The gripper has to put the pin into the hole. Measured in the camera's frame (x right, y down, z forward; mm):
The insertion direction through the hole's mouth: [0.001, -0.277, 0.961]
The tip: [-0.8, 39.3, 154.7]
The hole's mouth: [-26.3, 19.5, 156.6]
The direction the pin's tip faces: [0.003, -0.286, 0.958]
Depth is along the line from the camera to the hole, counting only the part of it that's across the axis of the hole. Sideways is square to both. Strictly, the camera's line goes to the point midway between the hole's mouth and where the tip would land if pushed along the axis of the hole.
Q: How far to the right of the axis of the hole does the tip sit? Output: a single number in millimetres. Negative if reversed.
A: 28.5

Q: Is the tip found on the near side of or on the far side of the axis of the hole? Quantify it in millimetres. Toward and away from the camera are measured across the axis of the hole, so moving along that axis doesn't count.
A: 13.4 mm to the far side

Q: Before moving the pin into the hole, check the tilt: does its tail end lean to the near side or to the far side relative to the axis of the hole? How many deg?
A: 1 degree to the far side
